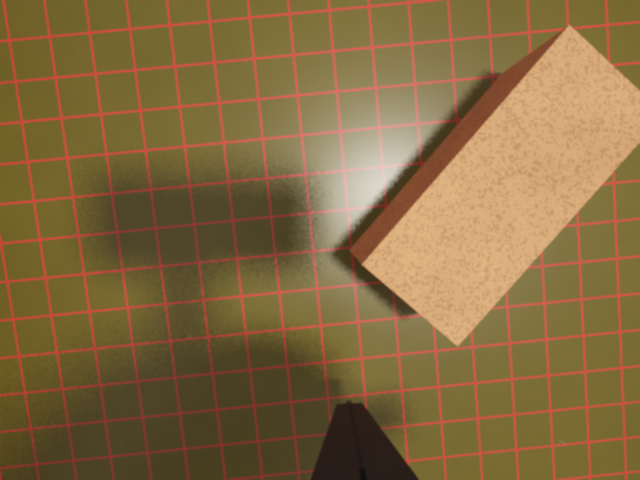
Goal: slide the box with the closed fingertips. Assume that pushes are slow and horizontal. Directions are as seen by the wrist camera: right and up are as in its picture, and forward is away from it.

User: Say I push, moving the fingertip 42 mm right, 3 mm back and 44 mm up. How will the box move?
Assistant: It slides, and turns counterclockwise by about 15° (seen from above).

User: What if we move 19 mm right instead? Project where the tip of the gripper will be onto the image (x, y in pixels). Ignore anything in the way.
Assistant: (407, 413)

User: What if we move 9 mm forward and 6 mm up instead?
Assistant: (347, 385)

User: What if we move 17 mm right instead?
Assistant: (399, 413)

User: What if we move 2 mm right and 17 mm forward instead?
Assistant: (350, 394)

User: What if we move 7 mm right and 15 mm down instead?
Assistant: (370, 457)
